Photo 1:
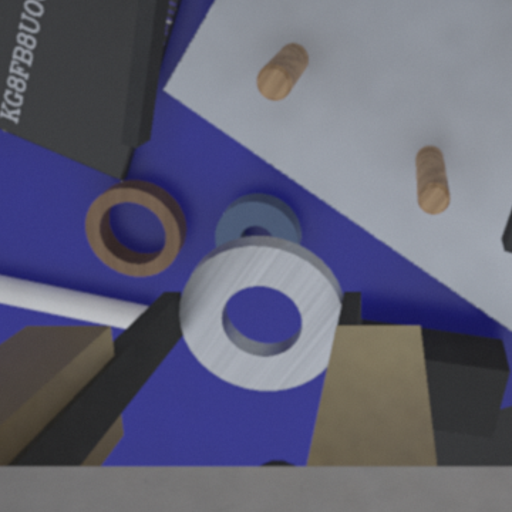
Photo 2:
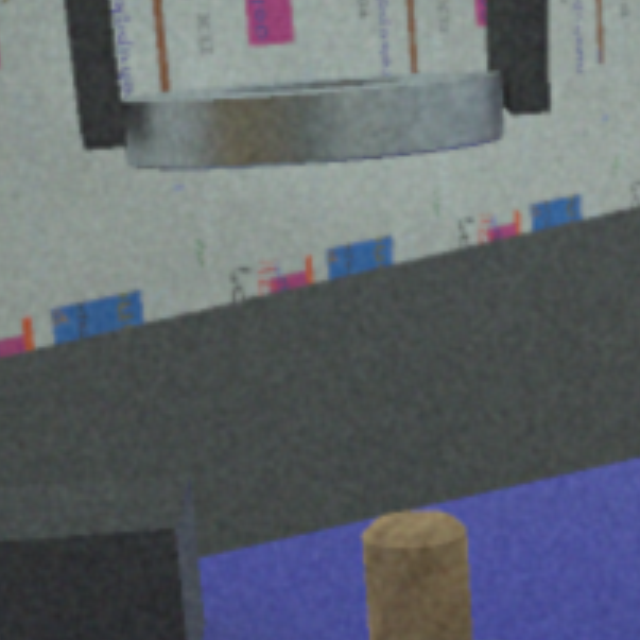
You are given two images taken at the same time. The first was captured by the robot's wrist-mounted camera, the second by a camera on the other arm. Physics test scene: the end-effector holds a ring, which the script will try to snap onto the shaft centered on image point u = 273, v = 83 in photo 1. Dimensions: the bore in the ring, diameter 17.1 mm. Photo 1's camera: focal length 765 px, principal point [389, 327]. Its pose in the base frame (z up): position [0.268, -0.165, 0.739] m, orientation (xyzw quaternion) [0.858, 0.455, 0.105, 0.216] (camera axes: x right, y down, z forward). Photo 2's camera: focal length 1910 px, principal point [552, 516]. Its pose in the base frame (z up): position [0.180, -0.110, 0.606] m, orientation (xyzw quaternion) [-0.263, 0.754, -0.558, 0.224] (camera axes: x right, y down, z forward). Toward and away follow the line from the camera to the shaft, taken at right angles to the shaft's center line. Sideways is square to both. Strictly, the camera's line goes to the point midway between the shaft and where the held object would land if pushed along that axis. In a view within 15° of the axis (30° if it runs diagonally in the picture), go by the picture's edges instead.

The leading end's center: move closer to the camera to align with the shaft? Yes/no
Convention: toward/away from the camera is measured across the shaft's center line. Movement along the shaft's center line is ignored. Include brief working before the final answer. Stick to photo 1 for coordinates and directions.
Photo 1: leading end at [265, 309], shaft at [273, 83]
Photo 2: leading end at [317, 149], shaft at [413, 521]
Let g be the gap along the axis, d the offset away from photo 1's camera, and s the offset to the right in photo 1
s ≈ 19.8 mm
In photo 1 it looks 37.6 mm out along the axis: 0.24 g + 0.94 d - 0.23 s = 37.6
In photo 2 it looks 34.8 mm out along the axis: 0.96 g + 0.26 d + 0.09 s = 34.8
Solving: g = 23.9 mm, d = 38.7 mm
Answer: Yes
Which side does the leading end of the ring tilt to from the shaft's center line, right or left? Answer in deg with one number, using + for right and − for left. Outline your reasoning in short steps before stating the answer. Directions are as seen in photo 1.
Leading end at [265, 309]
10 mm back along its center line: [259, 331]
If it were straight, that would be at [258, 331]
The difference has a component of 1.1 px right
At about 4.88 px/mm, that's 1.1 / 4.88 = 0.2 mm
Its back end leans asin(0.2 / 10) = 1° that way, so its leading end points left
Answer: -1
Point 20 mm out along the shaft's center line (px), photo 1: [258, 102]
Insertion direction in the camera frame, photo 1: [0.02, -0.47, 0.88]
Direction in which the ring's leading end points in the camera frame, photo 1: [0.00, -0.48, 0.88]
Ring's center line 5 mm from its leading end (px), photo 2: [312, 94]
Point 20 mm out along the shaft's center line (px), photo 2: [395, 253]
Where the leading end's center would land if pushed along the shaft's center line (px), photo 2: [336, 402]
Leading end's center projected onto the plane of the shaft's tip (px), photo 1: [281, 266]
